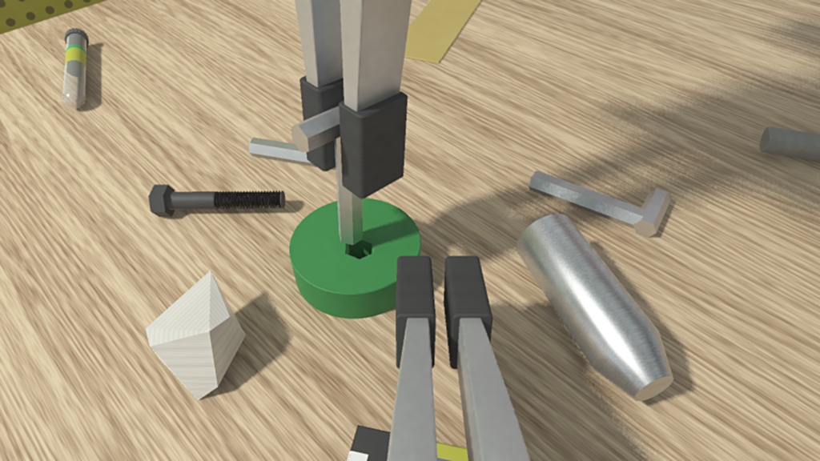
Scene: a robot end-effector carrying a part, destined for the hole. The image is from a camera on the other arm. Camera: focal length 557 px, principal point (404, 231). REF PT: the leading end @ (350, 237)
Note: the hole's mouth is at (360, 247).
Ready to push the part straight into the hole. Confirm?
No. Tilt the part's back end 4° left and 2° to the near side, pivoting on its leading end. Turn it 13° clockwise, as seen from its back end. Move the part 3.0 mm right and 2.2 mm to the near side. Then slide it straight in.
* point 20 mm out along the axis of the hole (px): (355, 208)
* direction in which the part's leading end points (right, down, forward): [-0.04, 0.73, 0.68]
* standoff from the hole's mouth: 3.5 mm
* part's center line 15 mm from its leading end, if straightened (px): (347, 208)
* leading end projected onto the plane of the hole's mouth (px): (351, 243)
